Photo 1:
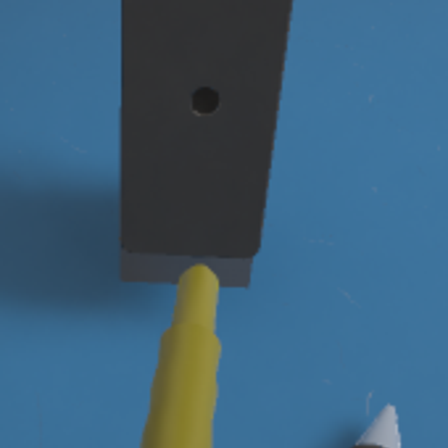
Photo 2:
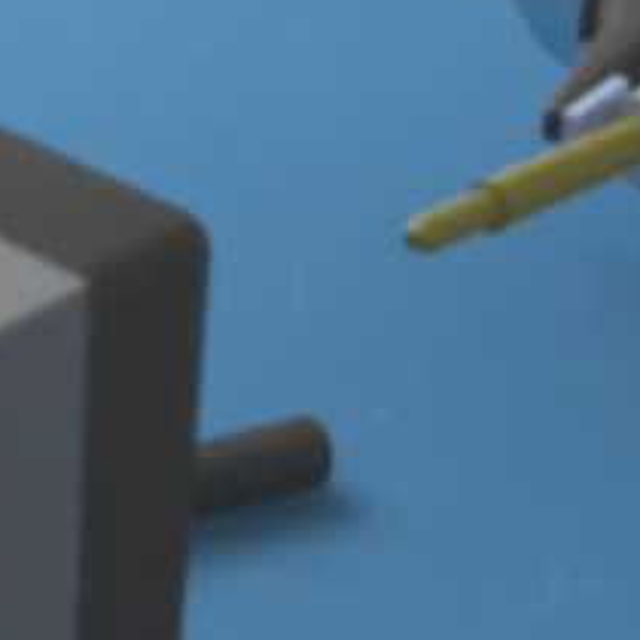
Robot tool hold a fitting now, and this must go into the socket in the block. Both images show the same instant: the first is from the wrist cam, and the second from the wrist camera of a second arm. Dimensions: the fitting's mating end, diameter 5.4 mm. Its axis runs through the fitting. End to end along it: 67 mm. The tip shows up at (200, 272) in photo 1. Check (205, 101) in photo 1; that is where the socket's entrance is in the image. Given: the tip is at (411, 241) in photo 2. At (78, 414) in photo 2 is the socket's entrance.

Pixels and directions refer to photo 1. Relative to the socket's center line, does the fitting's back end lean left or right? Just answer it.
Left
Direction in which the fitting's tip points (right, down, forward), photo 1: [0.18, -0.56, 0.81]
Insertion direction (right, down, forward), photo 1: [0.10, -0.55, 0.83]
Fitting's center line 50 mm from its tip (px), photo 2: (632, 143)
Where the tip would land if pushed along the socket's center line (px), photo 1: (197, 104)
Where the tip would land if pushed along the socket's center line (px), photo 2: (87, 424)
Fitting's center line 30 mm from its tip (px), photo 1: (177, 434)
